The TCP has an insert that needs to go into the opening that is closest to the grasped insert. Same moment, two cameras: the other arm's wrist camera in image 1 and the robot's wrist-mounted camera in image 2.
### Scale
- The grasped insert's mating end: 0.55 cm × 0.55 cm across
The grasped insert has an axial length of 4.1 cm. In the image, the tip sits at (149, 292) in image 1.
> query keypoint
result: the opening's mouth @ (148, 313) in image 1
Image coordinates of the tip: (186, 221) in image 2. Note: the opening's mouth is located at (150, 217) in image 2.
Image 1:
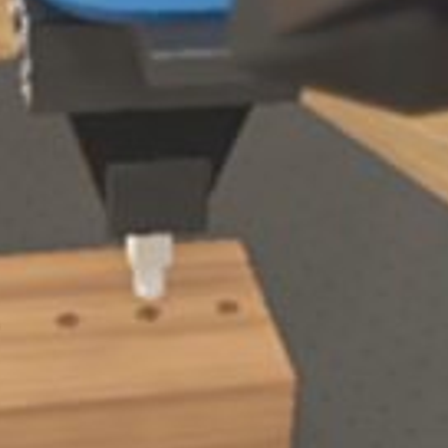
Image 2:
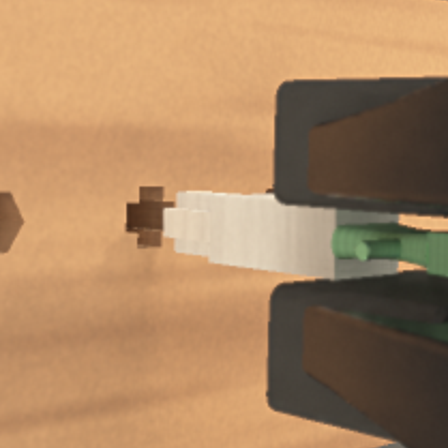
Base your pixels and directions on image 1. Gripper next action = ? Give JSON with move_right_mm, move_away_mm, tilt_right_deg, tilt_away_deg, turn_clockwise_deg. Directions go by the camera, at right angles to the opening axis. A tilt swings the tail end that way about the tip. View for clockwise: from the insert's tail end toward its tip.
{"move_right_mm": -0.1, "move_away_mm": 0.0, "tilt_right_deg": 0, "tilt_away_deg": 0, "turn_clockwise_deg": 0}
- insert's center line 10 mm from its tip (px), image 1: (149, 251)
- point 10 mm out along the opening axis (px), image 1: (149, 273)
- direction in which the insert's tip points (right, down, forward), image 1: [-0.07, 0.83, 0.55]
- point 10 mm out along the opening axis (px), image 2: (219, 224)
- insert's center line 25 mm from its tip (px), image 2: (391, 242)
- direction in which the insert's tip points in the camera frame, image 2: [-0.73, 0.04, 0.68]
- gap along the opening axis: 5.4 mm
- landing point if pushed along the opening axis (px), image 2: (150, 217)
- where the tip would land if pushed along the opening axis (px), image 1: (148, 313)
